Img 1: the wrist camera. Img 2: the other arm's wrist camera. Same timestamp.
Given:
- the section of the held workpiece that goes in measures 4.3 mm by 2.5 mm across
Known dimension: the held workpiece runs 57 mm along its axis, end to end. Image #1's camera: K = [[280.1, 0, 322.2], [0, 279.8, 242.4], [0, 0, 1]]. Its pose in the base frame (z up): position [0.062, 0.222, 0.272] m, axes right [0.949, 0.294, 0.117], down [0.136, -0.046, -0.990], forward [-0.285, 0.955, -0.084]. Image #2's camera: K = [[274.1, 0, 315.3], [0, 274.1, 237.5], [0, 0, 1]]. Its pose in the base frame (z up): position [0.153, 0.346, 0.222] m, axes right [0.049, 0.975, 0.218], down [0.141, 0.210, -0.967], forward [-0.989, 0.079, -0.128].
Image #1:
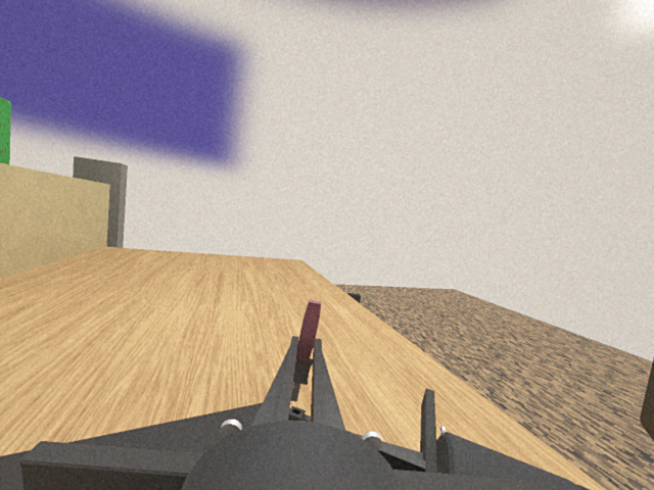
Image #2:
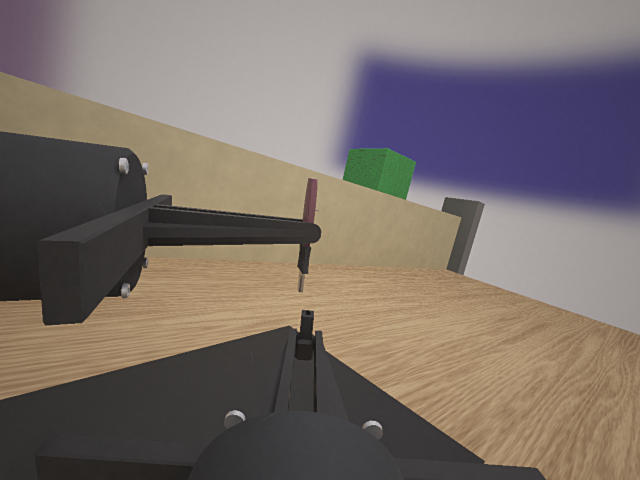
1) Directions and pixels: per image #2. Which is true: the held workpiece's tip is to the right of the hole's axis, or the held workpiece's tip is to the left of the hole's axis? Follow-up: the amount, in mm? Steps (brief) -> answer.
Tip at x=300, y=290, hole at x=307, y=313
Gap along the axis ≈ 11.6 mm
Pushed straight in, it lands at x=298, y=312
Its miss has a component of 9.6 px to the left
Scale that way ≈ 1.92 px/mm
Offset = 9.6 / 1.92 = 5.0 mm
So: left, 5.0 mm

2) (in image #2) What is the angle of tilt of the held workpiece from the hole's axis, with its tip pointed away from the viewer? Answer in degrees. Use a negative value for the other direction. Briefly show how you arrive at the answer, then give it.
If it were straight, the held workpiece would be seen about 71° from end-on
It's seen about 64° from end-on
Its back end leans 71 - 64 = 7° toward the viewer, so its tip points away from the viewer
So: +7

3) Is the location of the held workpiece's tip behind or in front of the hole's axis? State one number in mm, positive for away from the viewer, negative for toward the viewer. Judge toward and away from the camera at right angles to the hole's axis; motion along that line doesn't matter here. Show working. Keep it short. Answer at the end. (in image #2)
Image #2: tip at x=300, y=290, hole at x=307, y=313
Image #1: tip at x=293, y=399, hole at x=296, y=411
Let g be the gap along the axis, d the offset away from image #2's camera, and s the offset to the right in image #2
s ≈ -5.0 mm
In image #2 it looks 10.6 mm out along the axis: 0.92 g + 0.39 d + 0.01 s = 10.6
In image #1 it looks -1.8 mm across the axis (right is positive): -0.92 d + 0.38 s = -1.8
Solving: g = 11.6 mm, d = -0.1 mm
So: -0.1
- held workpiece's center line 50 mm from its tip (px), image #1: x=312, y=314
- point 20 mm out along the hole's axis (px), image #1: x=298, y=379
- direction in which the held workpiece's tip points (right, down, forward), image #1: [-0.20, 0.95, 0.22]
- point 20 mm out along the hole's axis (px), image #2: x=311, y=275
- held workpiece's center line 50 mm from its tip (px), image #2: x=311, y=193
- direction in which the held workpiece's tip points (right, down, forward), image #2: [-0.12, 0.96, 0.26]
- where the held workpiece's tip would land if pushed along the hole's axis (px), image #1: x=292, y=418

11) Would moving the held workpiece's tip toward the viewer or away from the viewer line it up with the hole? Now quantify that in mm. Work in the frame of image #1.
away, 4.6 mm

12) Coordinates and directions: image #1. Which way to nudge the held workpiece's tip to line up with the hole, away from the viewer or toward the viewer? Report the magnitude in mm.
away, 4.6 mm

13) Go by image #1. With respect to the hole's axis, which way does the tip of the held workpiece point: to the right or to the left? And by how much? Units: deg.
left, 7°
